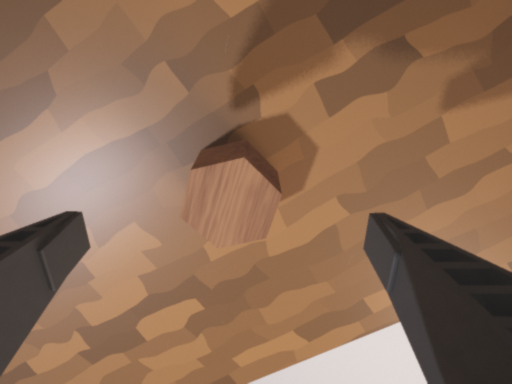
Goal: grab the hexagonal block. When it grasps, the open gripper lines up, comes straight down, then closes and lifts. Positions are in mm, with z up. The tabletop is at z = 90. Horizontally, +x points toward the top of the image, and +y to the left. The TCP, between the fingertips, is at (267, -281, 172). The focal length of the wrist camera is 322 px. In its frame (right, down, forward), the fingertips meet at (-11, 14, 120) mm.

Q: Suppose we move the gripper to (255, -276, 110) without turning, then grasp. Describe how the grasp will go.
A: It's held firmly, and lifts cleanly.

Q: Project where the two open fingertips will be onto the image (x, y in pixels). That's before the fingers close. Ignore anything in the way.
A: (136, 191) and (319, 192)

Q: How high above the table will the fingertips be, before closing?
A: 20 mm

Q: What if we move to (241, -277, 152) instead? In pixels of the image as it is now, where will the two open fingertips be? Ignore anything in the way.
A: (112, 256) and (336, 257)

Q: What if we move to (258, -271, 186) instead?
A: (45, 273) and (347, 274)

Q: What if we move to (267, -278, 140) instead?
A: (114, 193) and (338, 194)

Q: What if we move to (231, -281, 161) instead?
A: (116, 286) and (346, 287)

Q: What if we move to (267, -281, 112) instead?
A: (139, 172) and (330, 173)

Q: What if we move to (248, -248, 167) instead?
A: (23, 264) and (275, 265)

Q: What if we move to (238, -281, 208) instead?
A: (53, 369) and (388, 370)
